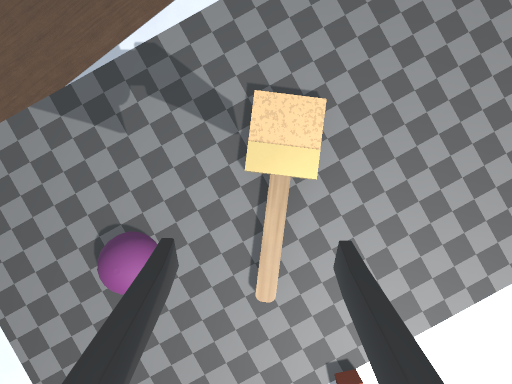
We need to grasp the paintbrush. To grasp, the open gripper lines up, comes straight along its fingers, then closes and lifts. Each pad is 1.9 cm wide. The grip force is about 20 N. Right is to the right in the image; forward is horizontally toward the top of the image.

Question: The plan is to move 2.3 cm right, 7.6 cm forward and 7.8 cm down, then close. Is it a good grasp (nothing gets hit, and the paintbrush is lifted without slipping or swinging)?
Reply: No
